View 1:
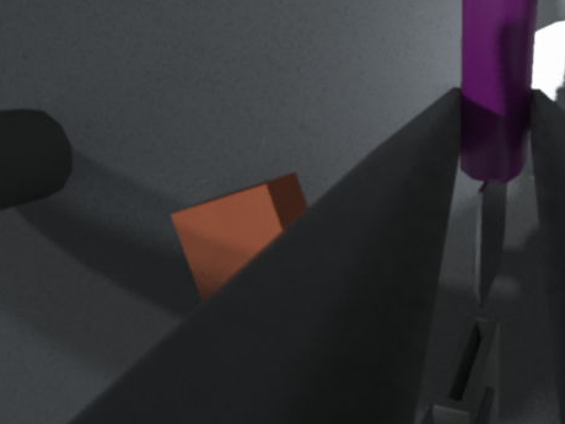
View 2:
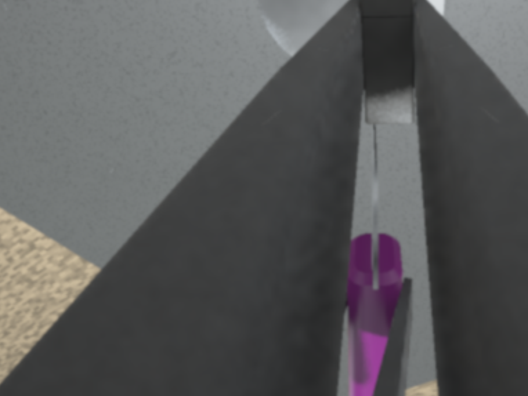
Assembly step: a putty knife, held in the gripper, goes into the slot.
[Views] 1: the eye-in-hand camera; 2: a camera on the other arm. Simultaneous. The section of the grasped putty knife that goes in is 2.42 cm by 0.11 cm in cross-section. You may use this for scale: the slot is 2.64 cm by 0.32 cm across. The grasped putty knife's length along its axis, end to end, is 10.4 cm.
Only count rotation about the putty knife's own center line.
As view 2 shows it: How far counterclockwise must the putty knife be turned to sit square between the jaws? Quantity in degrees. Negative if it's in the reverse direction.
-14.3
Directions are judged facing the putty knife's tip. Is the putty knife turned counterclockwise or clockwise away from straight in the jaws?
Counterclockwise
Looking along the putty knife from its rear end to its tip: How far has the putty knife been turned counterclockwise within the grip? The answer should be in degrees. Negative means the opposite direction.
-14.3
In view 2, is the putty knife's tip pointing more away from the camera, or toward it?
Toward
